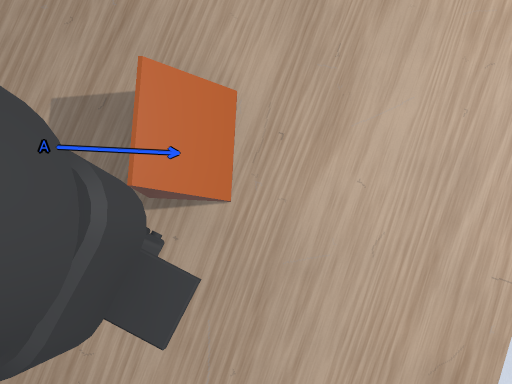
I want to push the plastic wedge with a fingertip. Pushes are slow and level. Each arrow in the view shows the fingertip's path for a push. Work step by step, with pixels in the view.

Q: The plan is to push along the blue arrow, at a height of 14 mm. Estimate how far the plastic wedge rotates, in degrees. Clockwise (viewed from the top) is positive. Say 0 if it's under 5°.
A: Center of mass: (177, 136)
Path: (58, 147) to (177, 153)
Looking along the push, its line passes 8 mm right of the center of mass.
Pushing on the right turns it counterclockwise.
Answer: -31
